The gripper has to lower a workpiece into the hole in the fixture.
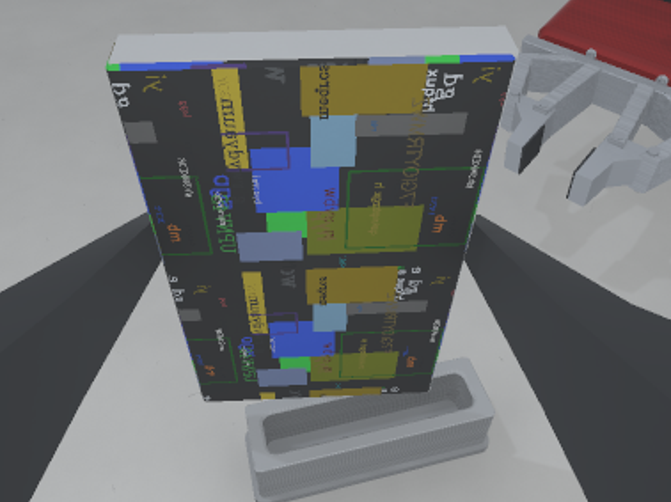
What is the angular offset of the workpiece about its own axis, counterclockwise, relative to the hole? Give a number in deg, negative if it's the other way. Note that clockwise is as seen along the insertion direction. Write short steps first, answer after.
Across its leading end, its midline runs from x=205, y=388 to x=425, y=378
Matched to the hole, that would run from x=206, y=408 to x=420, y=360
So it's rolled about 11° clockwise
So: -11
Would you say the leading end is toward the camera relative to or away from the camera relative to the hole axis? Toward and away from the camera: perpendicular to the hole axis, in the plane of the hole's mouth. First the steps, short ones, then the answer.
Leading end at x=316, y=383, hole at x=369, y=409
Gap along the axis ≈ 24.7 mm
Pushed straight in, it lands at x=317, y=418
Its miss has a component of 11.7 px toward the camera
Scale that way ≈ 2.47 px/mm
Offset = 11.7 / 2.47 = 4.7 mm
So: Toward
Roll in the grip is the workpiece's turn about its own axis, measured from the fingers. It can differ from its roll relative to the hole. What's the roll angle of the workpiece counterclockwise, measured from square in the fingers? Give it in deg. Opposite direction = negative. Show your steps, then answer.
Across its leading end, its midline runs from x=205, y=388 to x=425, y=378
Square in the fingers, that would run from x=206, y=383 to x=426, y=383
So it's rolled about 3° counterclockwise
So: 3
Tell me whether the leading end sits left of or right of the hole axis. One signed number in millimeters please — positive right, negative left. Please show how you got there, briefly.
Leading end at x=316, y=383, hole at x=369, y=409
Gap along the axis ≈ 24.7 mm
Pushed straight in, it lands at x=317, y=418
Its miss has a component of 52.2 px left
Scale that way ≈ 2.67 px/mm
Offset = 52.2 / 2.67 = 19.6 mm
So: -19.6
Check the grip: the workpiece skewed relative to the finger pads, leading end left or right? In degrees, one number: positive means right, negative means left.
1
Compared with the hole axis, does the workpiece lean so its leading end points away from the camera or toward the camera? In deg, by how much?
Away, 2°
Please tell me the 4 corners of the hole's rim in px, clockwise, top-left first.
x=261, y=415, x=460, y=370, x=476, y=404, x=268, y=453
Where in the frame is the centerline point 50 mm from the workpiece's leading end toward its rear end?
x=315, y=295
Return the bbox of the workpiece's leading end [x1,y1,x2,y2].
[204, 366, 427, 401]
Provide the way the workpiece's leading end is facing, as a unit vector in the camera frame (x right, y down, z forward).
[0.00, 0.69, 0.72]
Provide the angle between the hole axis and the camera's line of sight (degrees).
29°
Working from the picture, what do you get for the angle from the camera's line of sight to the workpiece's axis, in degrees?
29°
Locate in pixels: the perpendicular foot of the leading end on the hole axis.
x=373, y=374
